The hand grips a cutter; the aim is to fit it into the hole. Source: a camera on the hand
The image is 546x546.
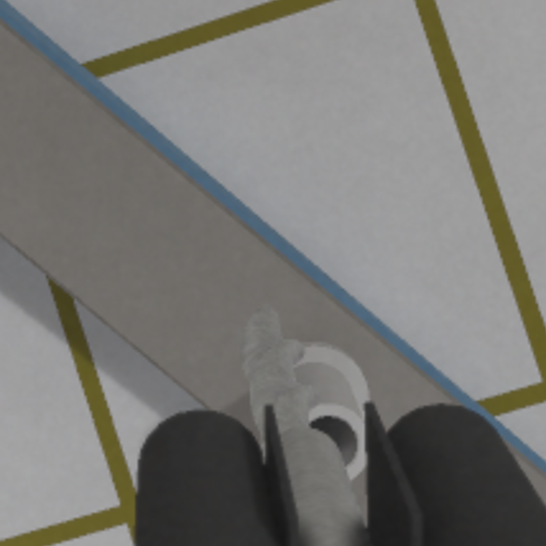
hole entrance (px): (328, 444)
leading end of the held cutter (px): (267, 333)
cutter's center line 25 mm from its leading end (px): (288, 412)
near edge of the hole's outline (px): (320, 417)
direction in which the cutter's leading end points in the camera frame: [0.06, -0.07, 1.00]
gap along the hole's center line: 32.8 mm
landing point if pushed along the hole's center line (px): (249, 262)
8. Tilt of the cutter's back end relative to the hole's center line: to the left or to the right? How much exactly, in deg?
0 degrees
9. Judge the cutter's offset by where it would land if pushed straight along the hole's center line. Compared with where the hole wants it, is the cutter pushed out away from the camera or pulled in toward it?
Pulled in
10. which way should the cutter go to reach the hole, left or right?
right
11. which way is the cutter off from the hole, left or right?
left
